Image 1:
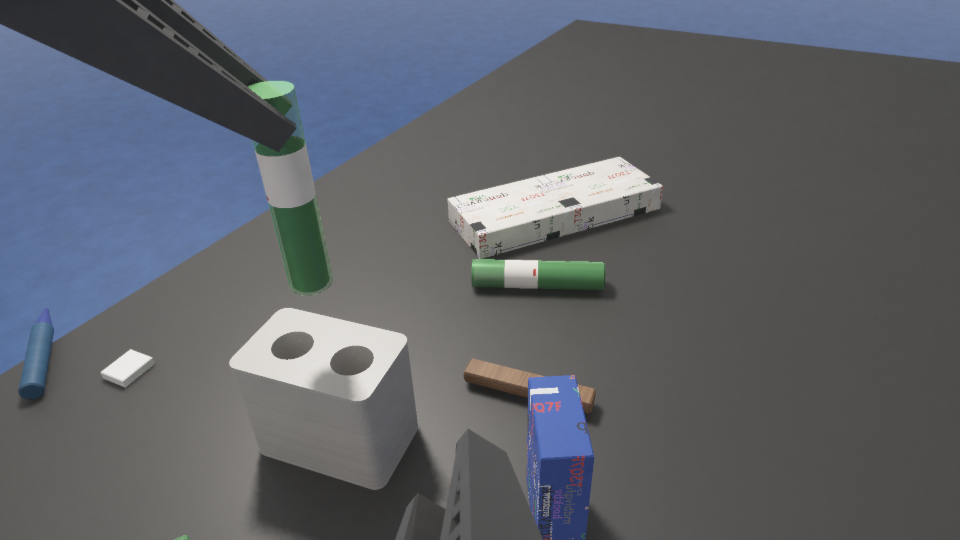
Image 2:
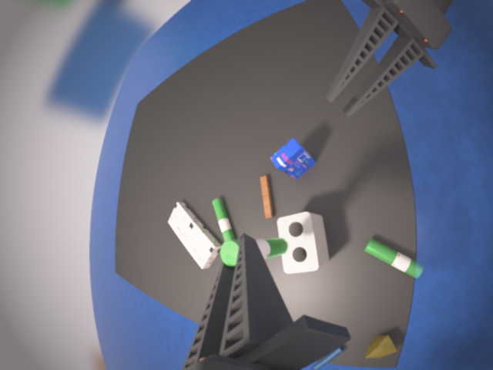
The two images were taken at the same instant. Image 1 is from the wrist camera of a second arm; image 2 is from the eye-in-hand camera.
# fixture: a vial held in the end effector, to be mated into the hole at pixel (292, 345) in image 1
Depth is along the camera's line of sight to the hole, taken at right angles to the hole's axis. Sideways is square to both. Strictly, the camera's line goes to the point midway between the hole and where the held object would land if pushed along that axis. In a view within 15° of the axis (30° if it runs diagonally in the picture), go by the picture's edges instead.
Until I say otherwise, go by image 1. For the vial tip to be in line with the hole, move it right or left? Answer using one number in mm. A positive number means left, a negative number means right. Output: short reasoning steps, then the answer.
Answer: Tip at (311, 284), hole at (292, 345)
Gap along the axis ≈ 37.4 mm
Pushed straight in, it lands at (325, 343)
Its miss has a component of 32.2 px right
Scale that way ≈ 2.08 px/mm
Offset = 32.2 / 2.08 = 15.5 mm
Final answer: 15.5

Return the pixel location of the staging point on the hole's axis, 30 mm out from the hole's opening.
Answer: (279, 297)

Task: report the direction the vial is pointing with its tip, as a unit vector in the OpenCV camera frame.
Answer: [0.03, 0.81, 0.58]

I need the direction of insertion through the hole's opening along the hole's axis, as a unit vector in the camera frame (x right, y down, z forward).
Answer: [0.03, 0.81, 0.58]

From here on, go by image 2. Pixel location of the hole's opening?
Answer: (299, 254)

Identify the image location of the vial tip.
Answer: (281, 246)

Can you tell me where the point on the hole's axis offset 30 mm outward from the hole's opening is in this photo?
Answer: (290, 257)

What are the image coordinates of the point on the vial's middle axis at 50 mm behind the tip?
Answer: (259, 249)

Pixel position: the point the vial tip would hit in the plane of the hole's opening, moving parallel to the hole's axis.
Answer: (293, 243)
